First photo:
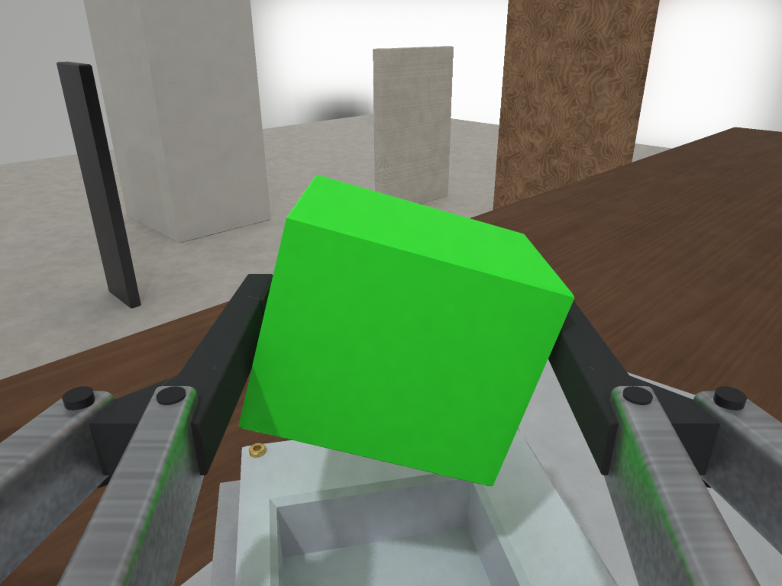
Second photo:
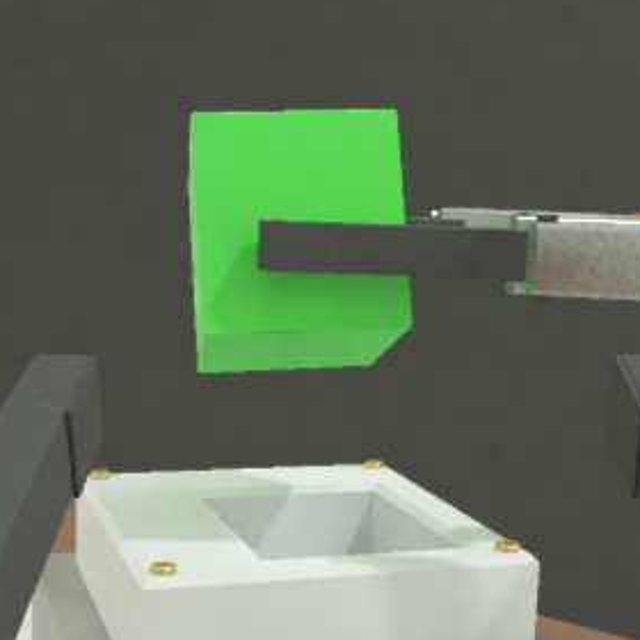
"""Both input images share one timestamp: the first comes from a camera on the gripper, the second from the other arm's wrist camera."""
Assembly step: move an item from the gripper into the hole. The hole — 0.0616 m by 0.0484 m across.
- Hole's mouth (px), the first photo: [392, 550]
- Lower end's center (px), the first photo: [371, 404]
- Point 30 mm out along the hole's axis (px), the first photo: [391, 464]
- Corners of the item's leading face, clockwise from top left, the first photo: [277, 339], [465, 386], [489, 486], [241, 428]
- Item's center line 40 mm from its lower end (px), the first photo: [416, 263]
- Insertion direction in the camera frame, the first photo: [0.00, 0.91, 0.42]
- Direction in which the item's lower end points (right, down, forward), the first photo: [-0.28, 0.90, 0.34]
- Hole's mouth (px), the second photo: [326, 516]
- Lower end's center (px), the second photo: [296, 352]
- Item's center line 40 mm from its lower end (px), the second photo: [286, 188]
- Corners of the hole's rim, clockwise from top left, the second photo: [203, 490], [374, 483], [468, 545], [267, 557]
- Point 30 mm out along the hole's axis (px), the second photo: [331, 397]
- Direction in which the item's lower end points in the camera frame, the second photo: [0.06, 0.99, -0.11]
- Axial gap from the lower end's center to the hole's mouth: 41.5 mm
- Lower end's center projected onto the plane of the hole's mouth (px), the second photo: [290, 521]
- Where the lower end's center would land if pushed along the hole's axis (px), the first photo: [373, 522]
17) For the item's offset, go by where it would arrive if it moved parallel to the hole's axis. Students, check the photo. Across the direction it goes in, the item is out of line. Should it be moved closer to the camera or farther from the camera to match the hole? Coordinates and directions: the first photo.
Closer
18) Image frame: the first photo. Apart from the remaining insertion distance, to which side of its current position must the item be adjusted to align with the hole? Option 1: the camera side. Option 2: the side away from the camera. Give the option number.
1
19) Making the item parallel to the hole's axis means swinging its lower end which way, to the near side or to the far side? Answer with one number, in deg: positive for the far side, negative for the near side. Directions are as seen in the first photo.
3.4
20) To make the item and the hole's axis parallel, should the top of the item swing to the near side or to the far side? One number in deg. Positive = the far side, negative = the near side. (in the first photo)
-3.4
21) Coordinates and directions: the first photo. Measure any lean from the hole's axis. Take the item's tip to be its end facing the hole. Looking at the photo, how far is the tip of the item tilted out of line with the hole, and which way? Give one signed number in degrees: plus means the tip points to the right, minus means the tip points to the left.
-16.4°
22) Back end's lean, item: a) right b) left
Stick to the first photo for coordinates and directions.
a
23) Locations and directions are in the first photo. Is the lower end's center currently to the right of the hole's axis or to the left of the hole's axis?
Left
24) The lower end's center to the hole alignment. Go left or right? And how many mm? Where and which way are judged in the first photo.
Right, 5.1 mm
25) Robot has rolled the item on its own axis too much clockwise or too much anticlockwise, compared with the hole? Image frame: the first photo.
clockwise
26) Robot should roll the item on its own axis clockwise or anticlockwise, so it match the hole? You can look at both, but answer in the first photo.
anticlockwise
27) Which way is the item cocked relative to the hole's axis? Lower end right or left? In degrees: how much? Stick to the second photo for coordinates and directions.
Right, 5.6 degrees
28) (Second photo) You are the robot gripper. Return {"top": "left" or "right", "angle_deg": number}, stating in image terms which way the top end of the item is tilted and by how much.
{"top": "left", "angle_deg": 5.6}
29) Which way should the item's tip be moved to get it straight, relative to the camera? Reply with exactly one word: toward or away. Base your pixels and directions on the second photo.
away
